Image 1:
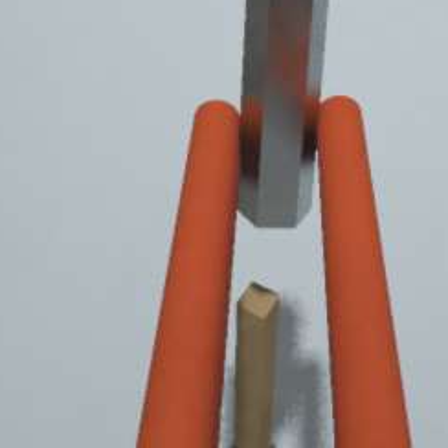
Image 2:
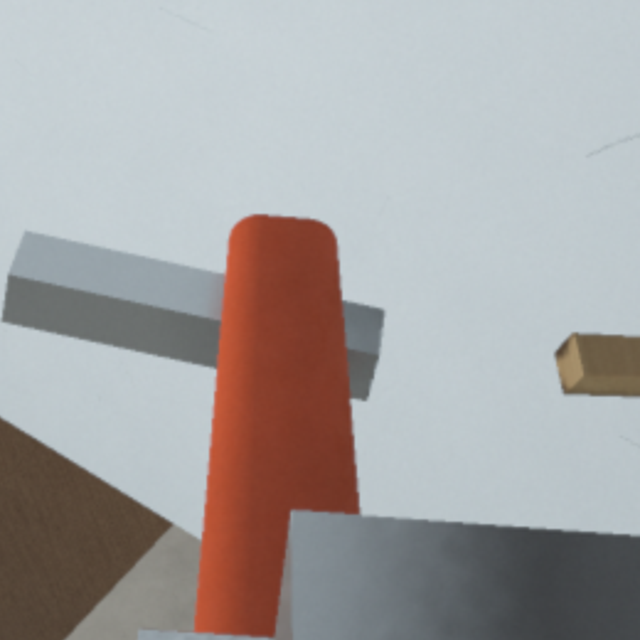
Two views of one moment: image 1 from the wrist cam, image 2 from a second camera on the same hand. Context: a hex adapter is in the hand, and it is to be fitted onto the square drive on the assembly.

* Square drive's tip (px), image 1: (257, 299)
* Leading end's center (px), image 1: (273, 210)
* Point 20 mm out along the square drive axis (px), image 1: (260, 229)
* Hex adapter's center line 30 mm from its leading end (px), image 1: (284, 48)
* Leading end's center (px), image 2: (373, 355)
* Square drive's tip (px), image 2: (568, 363)
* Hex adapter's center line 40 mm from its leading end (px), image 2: (57, 286)
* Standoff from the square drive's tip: 28.5 mm
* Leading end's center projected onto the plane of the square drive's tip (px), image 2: (581, 364)
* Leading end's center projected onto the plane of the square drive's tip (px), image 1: (268, 313)
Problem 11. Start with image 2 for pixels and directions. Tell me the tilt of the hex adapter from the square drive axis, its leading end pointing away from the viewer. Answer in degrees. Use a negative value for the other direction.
-12
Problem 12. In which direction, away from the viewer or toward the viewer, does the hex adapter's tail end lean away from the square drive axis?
Away
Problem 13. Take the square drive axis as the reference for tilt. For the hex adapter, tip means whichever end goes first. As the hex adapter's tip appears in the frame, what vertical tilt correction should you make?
Tip tilted up
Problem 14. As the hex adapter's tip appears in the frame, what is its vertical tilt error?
Tip tilted down
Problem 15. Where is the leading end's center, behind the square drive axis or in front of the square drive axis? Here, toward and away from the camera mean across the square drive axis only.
In front
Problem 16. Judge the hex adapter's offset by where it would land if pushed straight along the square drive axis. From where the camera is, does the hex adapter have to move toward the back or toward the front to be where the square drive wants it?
back
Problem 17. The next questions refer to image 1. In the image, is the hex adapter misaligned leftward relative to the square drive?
No
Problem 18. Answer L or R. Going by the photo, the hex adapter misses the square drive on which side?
R
